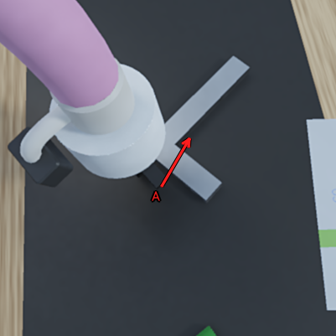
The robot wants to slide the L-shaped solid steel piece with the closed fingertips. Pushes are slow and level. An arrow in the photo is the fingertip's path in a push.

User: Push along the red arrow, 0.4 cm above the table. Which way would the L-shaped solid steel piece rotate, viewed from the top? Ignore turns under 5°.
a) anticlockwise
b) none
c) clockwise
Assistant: b
